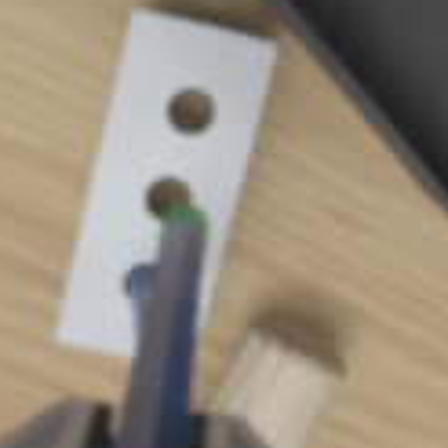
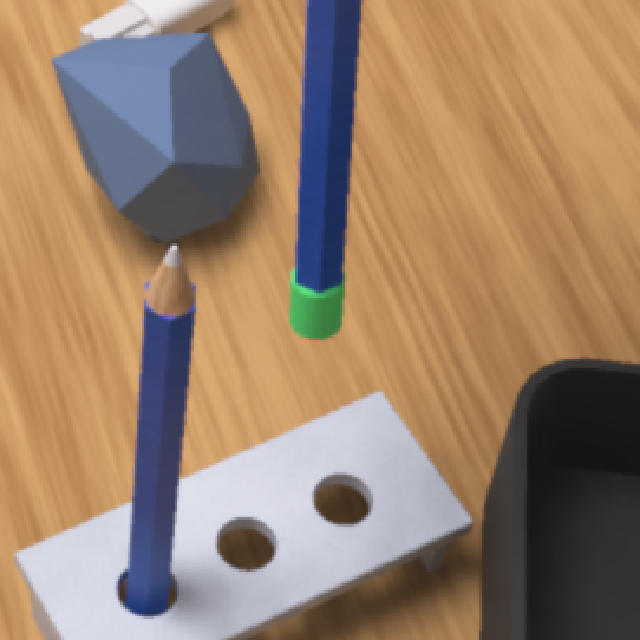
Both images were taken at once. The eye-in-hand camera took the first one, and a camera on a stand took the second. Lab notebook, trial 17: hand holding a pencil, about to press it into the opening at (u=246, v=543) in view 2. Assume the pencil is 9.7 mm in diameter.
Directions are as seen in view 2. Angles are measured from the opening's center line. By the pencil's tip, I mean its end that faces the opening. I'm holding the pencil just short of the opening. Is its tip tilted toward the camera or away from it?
Toward the camera.

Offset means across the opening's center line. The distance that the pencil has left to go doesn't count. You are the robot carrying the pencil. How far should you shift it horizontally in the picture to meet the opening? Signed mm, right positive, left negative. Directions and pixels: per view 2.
-6 mm

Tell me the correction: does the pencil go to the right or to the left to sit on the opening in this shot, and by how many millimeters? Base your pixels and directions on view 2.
To the left, 6 millimeters

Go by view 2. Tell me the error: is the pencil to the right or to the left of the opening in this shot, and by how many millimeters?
To the right, 6 millimeters

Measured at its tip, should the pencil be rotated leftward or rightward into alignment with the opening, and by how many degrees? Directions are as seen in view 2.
Leftward, 4°

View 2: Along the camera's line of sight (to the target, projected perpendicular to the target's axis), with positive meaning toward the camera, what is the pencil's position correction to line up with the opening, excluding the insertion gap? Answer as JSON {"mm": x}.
{"mm": 9}

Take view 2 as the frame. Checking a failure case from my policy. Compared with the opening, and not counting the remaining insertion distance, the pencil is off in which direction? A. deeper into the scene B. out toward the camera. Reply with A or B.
A

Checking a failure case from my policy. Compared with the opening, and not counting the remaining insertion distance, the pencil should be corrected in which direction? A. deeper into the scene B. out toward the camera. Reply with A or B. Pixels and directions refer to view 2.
B
